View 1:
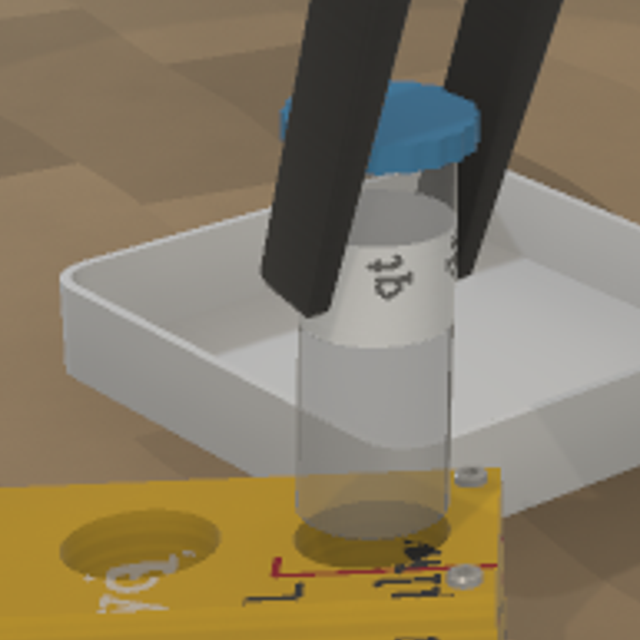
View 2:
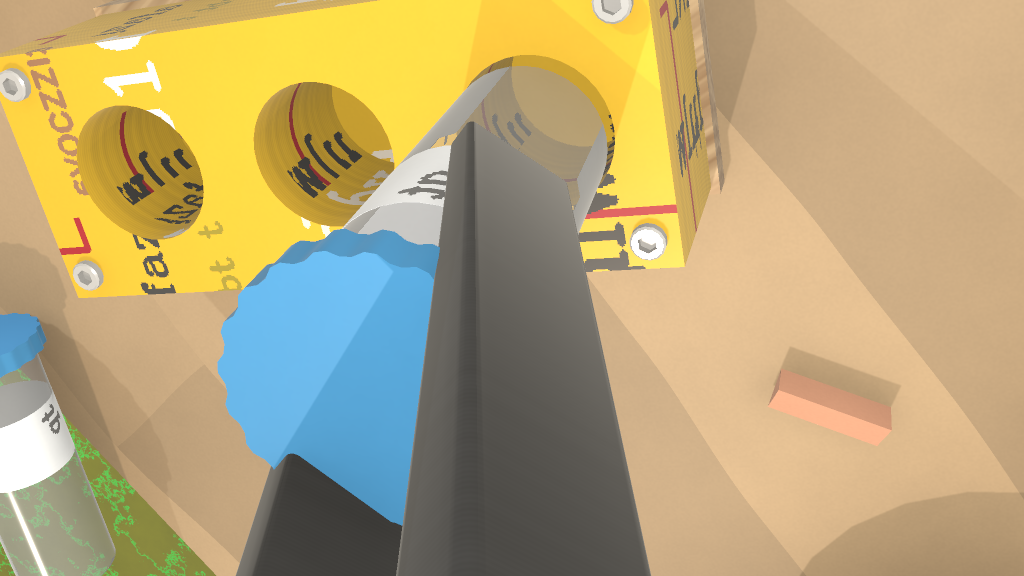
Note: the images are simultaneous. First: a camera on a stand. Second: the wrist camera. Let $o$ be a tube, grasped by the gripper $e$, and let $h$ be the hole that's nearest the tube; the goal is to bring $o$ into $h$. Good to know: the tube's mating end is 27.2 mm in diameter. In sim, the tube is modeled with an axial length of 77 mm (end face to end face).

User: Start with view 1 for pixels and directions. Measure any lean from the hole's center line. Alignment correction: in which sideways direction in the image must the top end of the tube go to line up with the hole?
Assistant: Left
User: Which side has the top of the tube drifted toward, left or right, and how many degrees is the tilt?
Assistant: Right, 3°
